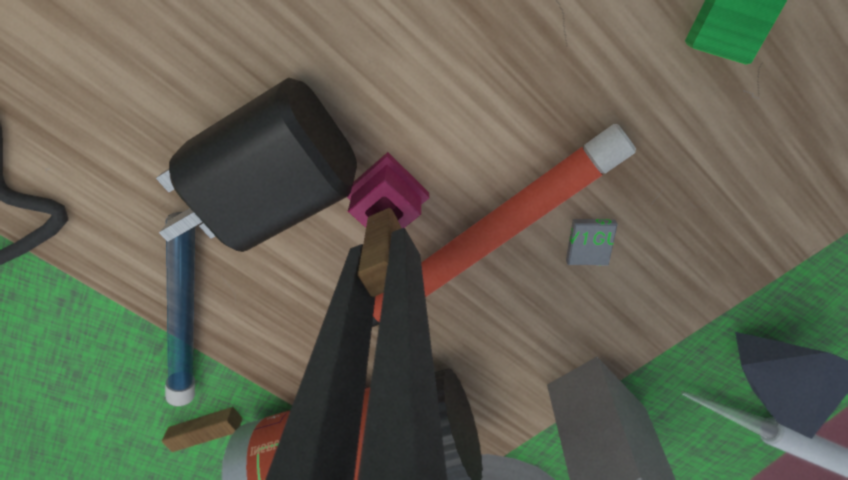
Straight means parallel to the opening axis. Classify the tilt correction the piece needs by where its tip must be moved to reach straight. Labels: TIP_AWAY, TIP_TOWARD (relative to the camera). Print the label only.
TIP_TOWARD
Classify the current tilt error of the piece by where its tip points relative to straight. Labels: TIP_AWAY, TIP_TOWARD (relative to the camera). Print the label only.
TIP_AWAY
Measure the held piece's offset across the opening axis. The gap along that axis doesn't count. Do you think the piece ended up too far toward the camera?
No
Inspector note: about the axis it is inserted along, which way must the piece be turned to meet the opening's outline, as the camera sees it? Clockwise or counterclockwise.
counterclockwise
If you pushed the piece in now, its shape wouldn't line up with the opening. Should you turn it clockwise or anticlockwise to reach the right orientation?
Turn it anticlockwise.
